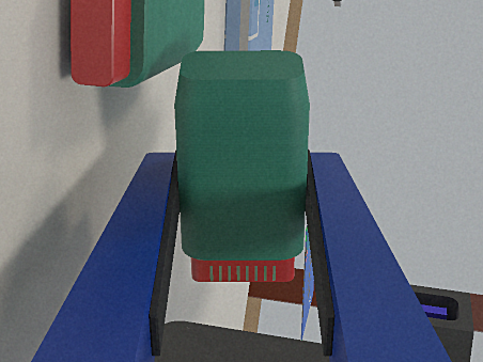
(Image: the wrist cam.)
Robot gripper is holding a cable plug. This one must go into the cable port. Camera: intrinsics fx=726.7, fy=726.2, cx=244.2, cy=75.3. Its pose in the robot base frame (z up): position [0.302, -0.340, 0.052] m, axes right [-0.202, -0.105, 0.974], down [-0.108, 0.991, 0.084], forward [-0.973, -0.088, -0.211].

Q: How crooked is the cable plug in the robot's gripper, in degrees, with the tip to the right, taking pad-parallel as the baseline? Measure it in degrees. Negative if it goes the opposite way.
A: 0
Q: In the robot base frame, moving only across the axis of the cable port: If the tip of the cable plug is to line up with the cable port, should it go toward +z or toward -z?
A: +z
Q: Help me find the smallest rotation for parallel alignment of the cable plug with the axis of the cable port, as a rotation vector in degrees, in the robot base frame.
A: [1, 0, -8]
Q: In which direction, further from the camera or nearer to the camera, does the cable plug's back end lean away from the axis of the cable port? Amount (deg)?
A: Nearer, 8°
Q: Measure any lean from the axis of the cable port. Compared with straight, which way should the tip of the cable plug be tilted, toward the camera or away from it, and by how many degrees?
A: Toward the camera, 8°
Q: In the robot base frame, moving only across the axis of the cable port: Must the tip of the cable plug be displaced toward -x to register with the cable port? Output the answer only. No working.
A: Yes
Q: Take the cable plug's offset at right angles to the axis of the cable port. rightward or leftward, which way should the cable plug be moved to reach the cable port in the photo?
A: rightward
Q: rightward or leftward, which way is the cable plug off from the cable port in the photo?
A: leftward
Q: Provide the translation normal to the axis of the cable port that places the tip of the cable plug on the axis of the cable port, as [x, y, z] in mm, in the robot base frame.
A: [-6.3, -2.7, 30.1]
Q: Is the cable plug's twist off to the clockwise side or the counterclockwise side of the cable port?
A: counterclockwise
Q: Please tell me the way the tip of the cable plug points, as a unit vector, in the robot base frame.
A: [-0.53, 0.85, -0.01]
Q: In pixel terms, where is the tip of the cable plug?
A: [242, 269]
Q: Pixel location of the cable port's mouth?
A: [406, 301]
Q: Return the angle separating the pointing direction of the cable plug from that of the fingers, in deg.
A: 89°
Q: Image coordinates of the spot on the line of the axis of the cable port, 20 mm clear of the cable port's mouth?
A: [415, 207]
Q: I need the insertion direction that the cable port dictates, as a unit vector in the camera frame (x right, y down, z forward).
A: [-0.02, 0.95, 0.31]
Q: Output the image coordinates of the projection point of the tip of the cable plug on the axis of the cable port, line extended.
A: [408, 272]
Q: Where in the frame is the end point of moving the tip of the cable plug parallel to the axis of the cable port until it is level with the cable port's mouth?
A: [242, 299]
